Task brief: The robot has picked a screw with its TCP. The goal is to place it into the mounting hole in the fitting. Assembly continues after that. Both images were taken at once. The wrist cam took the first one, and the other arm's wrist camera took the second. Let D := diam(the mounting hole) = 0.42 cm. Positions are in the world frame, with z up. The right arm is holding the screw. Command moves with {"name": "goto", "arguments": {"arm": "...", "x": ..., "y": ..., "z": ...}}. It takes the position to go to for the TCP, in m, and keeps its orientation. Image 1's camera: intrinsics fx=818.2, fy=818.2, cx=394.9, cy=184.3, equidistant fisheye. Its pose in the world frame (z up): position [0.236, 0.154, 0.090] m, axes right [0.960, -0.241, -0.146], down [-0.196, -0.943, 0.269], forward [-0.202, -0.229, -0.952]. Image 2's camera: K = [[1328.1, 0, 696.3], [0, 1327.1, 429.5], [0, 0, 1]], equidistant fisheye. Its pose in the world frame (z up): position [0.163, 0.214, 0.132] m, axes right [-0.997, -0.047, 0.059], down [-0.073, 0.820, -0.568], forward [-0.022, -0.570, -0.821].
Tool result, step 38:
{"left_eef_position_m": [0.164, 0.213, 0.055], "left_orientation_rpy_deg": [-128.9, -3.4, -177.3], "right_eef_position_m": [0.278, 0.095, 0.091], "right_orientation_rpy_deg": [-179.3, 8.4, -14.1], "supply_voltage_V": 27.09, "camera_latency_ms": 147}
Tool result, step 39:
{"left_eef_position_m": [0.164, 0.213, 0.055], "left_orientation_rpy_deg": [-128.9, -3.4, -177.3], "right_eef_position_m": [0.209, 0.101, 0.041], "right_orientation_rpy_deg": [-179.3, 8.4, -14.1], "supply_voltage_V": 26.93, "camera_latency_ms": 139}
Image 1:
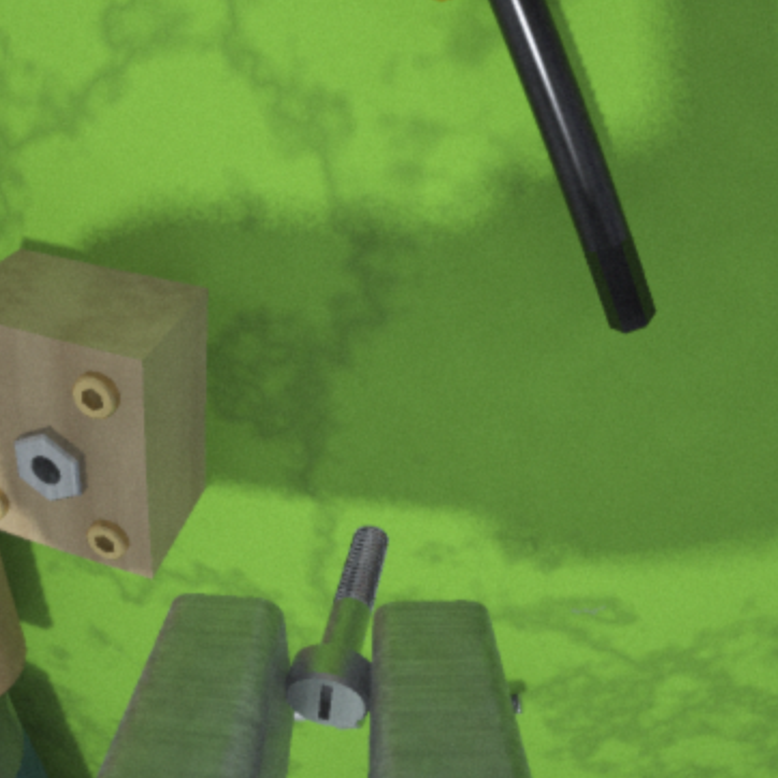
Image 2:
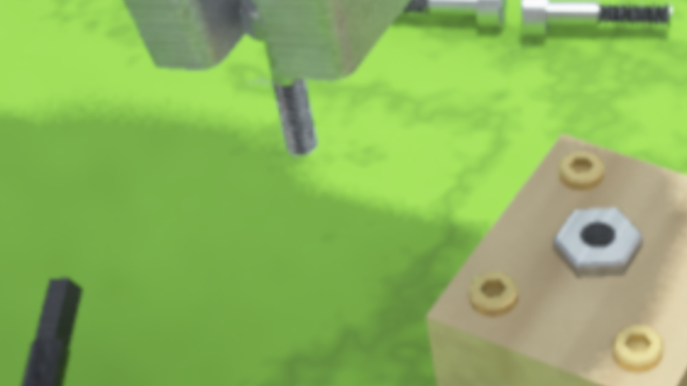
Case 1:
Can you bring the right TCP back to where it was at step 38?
{"name": "goto", "arguments": {"arm": "right", "x": 0.278, "y": 0.095, "z": 0.091}}

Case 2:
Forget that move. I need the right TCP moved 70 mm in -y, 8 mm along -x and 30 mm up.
{"name": "goto", "arguments": {"arm": "right", "x": 0.201, "y": 0.031, "z": 0.071}}

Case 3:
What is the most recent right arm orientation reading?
[-179.3, 8.4, -14.1]

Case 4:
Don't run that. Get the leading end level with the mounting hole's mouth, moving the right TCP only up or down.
{"name": "goto", "arguments": {"arm": "right", "x": 0.209, "y": 0.101, "z": 0.041}}
